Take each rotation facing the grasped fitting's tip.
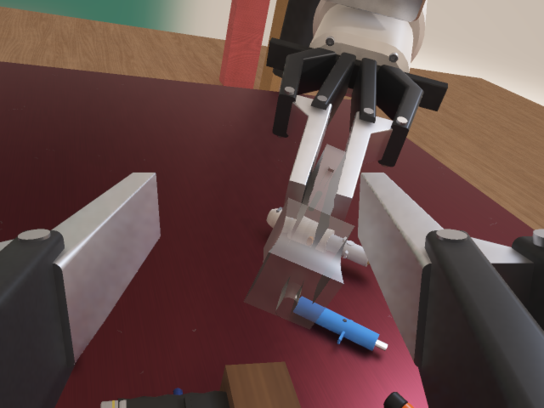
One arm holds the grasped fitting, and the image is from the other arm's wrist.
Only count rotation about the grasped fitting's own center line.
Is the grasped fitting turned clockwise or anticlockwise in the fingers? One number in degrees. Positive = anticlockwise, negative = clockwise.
-10

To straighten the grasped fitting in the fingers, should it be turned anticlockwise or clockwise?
anticlockwise
